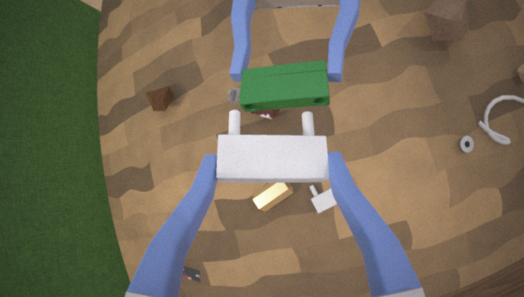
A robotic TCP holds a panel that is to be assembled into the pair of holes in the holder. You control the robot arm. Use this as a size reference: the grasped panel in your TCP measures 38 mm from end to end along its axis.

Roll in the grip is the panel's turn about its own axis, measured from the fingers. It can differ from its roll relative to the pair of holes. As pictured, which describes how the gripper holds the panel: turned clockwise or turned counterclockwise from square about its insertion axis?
It's held turned clockwise from square.
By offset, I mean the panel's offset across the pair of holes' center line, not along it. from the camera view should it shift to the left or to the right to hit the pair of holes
to the right
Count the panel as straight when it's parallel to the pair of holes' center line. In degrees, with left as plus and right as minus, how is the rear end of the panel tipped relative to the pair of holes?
-2.8°
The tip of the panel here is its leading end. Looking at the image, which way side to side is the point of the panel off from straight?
Left
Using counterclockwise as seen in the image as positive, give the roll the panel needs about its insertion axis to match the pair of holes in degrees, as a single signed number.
18.7
